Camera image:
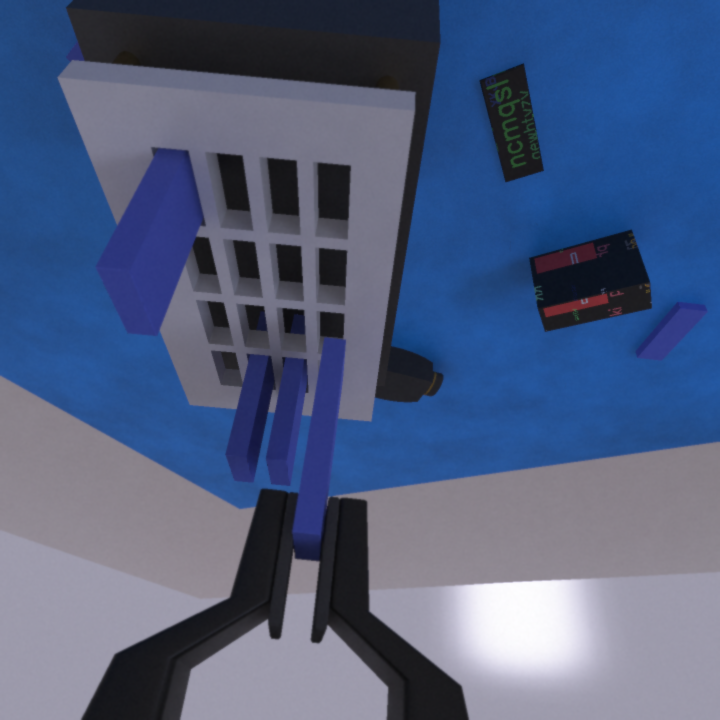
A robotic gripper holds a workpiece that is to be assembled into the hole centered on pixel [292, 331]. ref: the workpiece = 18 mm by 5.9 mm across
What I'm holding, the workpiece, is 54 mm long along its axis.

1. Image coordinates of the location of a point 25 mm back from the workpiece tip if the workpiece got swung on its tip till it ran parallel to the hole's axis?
[324, 437]
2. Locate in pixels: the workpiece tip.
[334, 358]
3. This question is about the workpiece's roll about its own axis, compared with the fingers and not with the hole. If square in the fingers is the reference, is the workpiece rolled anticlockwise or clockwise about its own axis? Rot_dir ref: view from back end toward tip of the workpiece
Anticlockwise
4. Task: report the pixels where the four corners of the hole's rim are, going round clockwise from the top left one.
[276, 307], [304, 309], [306, 352], [281, 350]
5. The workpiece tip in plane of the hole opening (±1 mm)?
No
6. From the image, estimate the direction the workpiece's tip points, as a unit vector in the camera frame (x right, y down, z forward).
[0.08, -0.78, 0.62]
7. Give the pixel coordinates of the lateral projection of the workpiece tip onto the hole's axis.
[287, 355]
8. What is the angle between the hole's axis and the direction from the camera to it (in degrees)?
52
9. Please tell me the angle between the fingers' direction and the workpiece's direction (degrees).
3
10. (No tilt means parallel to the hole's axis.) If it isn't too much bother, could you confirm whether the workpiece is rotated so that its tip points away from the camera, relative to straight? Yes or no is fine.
Yes
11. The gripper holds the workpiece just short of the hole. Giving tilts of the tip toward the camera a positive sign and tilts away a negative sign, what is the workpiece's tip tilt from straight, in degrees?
-2°
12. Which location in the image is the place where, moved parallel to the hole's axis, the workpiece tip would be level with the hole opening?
[337, 333]
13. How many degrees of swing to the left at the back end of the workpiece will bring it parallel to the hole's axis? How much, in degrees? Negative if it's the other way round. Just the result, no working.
-1
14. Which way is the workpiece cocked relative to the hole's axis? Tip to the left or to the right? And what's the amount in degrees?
1° right
